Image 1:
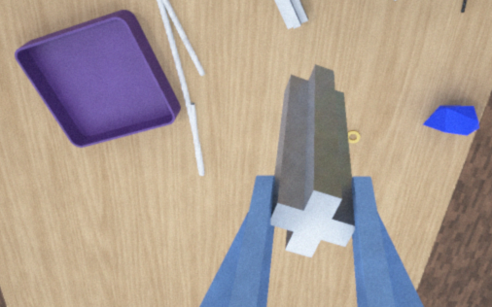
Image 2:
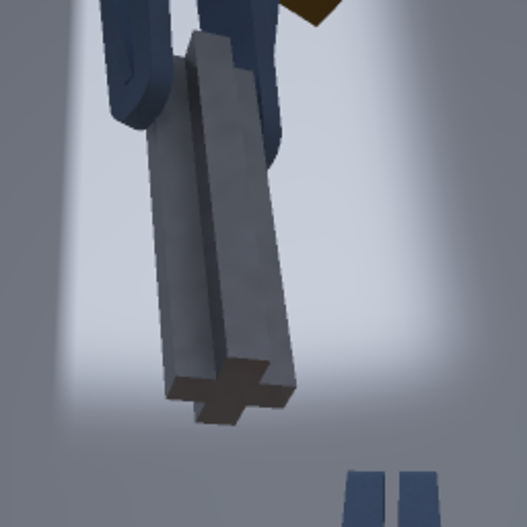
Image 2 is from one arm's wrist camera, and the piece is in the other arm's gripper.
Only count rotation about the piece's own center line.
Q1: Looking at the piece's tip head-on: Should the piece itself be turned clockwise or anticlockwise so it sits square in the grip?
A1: Clockwise

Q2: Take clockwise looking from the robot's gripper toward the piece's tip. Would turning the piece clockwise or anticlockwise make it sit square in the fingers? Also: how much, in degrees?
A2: Anticlockwise, 20.3°

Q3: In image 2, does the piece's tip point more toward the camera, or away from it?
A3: Toward

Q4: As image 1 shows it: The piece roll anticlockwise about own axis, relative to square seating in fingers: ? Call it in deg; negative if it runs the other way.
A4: -20.3
